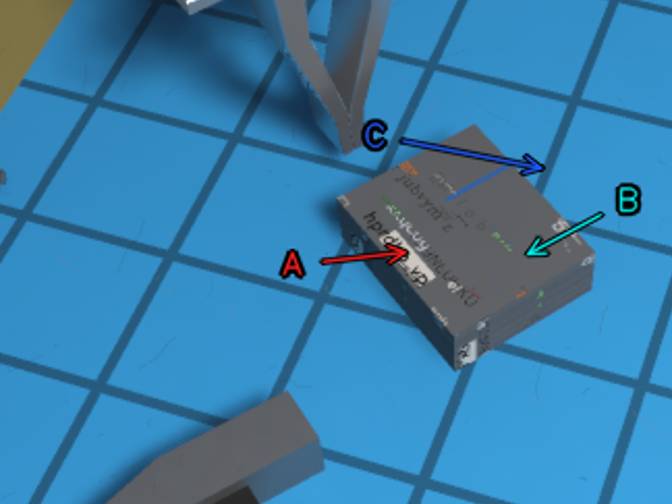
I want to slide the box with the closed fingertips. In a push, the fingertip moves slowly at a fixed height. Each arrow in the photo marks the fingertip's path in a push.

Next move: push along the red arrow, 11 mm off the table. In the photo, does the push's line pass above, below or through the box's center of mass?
Through it

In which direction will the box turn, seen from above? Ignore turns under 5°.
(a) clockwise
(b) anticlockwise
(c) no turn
c
